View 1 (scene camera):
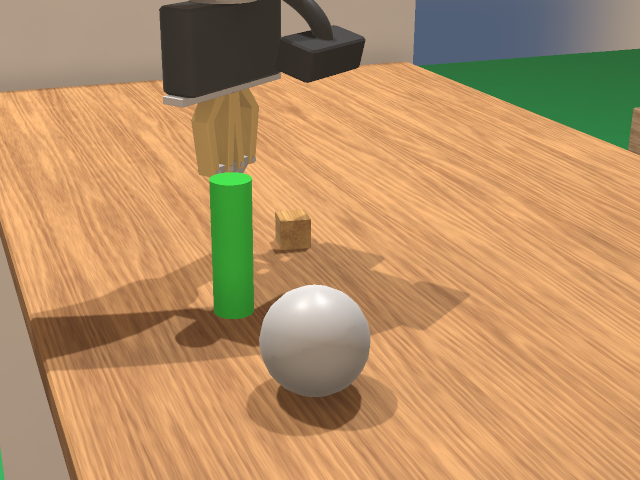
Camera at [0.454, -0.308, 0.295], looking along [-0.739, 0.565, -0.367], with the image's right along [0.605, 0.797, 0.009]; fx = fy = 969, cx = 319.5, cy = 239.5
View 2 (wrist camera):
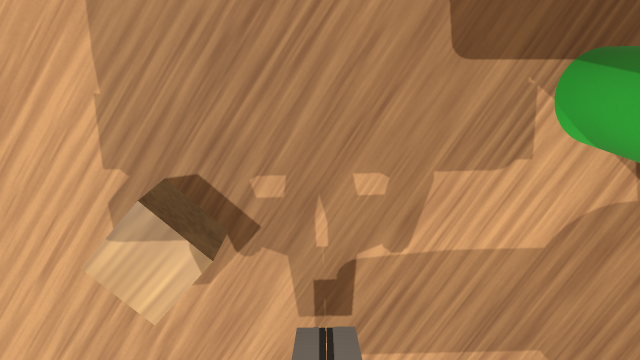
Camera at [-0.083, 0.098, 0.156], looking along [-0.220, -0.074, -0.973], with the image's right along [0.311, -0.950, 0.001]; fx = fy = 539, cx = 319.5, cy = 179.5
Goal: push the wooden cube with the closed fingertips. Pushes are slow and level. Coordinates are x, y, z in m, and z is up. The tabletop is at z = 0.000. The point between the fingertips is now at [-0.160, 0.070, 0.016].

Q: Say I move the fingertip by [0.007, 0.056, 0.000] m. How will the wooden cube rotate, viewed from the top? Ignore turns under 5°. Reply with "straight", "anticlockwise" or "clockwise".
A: clockwise
